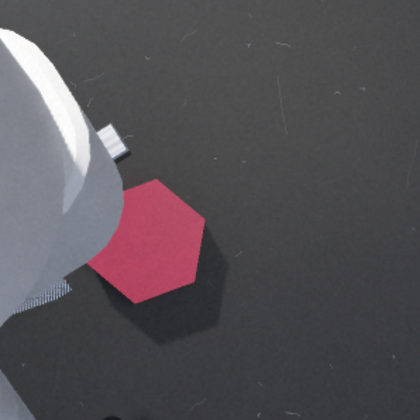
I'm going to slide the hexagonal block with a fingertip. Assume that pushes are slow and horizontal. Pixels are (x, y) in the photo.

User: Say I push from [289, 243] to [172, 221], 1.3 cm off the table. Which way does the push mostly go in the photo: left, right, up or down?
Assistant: left

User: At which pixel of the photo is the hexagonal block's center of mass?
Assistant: [145, 240]

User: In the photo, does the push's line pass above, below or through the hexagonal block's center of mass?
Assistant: Above it

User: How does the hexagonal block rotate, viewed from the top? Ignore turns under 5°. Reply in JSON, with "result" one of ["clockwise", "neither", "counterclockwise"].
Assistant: {"result": "counterclockwise"}
